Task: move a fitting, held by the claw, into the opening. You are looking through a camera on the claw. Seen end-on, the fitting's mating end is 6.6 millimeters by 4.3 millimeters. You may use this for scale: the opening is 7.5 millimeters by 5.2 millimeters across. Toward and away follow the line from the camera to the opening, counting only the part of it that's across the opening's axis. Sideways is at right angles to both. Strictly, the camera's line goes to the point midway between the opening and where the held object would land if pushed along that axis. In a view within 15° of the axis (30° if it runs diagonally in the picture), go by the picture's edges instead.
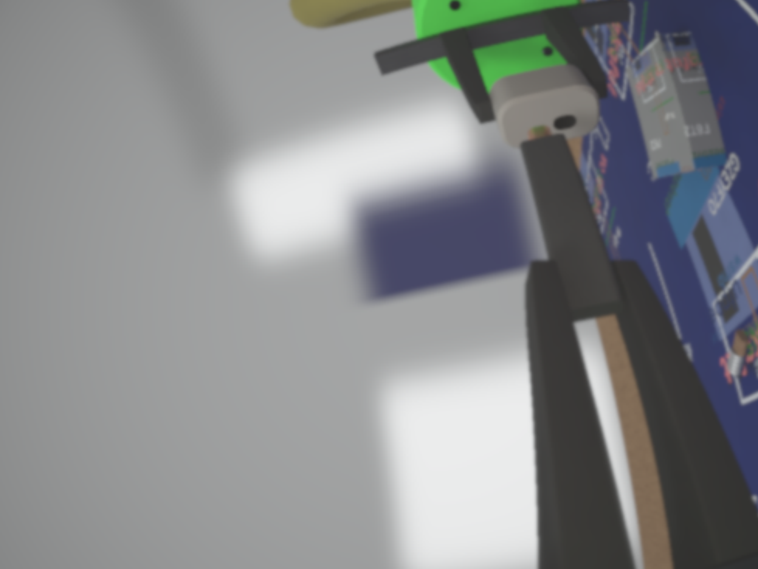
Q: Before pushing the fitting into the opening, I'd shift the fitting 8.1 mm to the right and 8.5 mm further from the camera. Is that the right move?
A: No. Tilt the fitting's tail end 3° to the right, pivoting on its tip. Twist it 2° clockwise, as seen from its tail end. Then make that move, and slide it straight in.
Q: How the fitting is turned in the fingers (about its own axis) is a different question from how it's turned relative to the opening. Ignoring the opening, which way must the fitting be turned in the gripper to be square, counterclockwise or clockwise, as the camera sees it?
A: It must be turned clockwise in the gripper.
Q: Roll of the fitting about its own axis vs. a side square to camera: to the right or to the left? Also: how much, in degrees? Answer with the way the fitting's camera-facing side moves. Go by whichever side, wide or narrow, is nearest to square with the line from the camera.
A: 6° right
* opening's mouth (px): [564, 122]
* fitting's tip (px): [538, 132]
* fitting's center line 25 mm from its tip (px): [558, 191]
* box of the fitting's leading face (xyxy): [527, 124, 550, 139]
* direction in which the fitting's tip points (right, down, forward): [0.00, -0.82, 0.58]
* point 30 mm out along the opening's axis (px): [596, 184]
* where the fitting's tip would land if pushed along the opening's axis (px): [530, 112]
